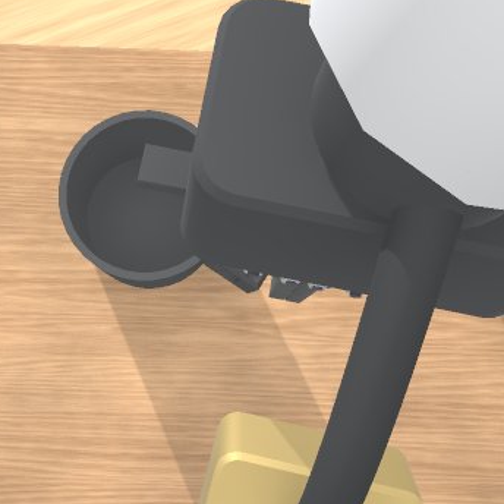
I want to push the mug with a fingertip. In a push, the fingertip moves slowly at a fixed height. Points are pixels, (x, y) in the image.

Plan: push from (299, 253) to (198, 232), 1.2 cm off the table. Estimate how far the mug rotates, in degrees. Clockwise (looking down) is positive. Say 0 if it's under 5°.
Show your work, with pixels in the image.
In the image, it goes mostly left.
The center of mass is at (158, 216). Projected to the push's height, it's at (158, 222).
The push's line passes through the center of mass.
Pushing left, through the center of mass, slides it with almost no turn.
Answer: 0
